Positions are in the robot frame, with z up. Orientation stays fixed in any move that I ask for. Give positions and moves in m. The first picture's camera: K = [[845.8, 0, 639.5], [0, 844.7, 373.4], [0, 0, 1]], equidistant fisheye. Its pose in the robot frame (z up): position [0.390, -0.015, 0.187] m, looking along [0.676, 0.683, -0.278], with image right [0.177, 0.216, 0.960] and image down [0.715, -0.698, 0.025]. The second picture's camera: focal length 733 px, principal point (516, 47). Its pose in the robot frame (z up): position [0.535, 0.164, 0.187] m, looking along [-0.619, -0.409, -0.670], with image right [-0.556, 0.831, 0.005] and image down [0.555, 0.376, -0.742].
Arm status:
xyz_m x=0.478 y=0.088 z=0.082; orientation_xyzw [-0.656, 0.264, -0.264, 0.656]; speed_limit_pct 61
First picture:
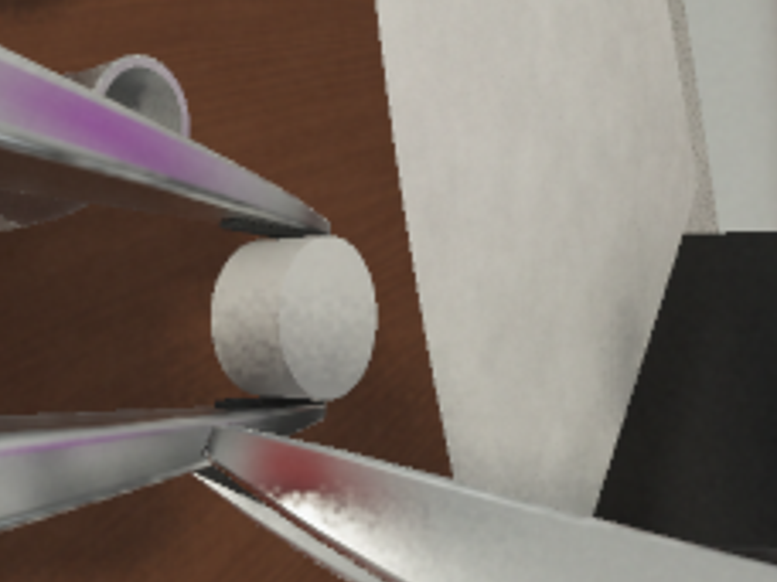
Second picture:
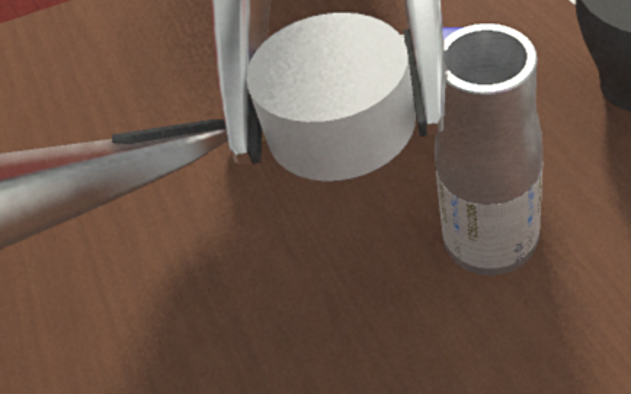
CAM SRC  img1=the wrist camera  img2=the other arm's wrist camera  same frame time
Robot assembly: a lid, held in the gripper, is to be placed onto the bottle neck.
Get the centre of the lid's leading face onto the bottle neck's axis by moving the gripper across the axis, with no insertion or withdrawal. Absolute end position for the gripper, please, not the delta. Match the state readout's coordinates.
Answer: x=0.436 y=0.093 z=0.082
